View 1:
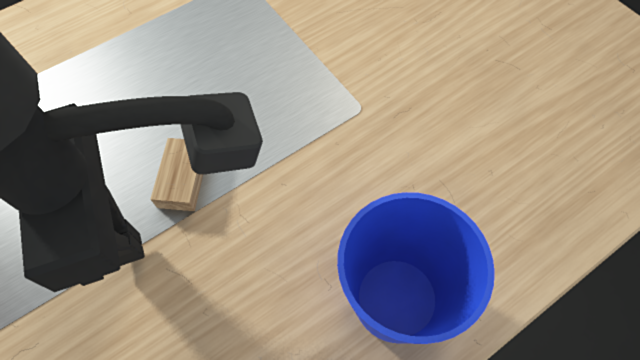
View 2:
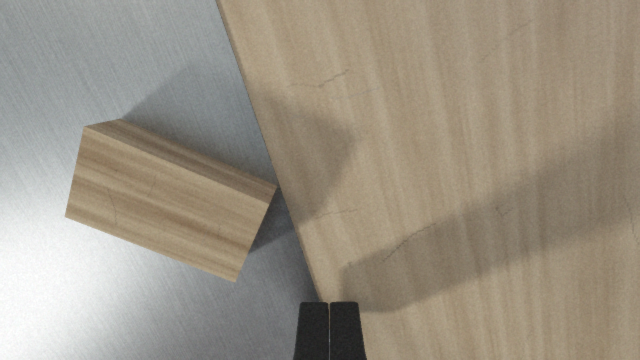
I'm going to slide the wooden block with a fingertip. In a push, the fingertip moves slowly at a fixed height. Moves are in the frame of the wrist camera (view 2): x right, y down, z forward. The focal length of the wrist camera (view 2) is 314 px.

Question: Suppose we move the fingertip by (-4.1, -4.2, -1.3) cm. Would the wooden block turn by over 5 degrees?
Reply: No

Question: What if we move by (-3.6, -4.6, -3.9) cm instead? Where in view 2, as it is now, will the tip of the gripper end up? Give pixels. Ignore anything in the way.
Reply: (181, 206)

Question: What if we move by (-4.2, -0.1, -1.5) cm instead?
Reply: (196, 343)
